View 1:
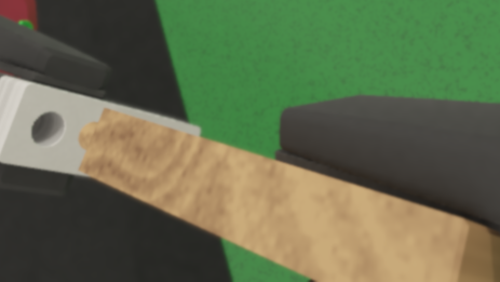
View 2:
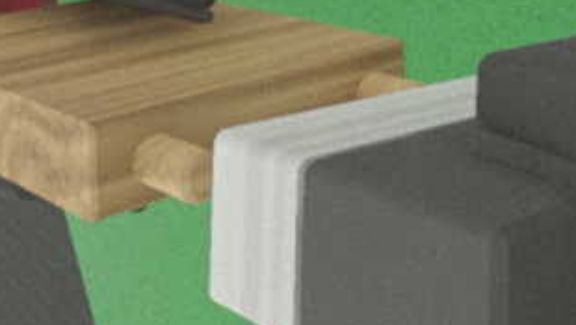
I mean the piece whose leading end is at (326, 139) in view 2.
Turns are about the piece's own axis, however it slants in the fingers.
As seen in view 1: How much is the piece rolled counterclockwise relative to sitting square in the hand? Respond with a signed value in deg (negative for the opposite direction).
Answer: -23
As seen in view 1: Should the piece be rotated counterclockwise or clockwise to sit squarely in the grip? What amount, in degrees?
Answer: 23° counterclockwise
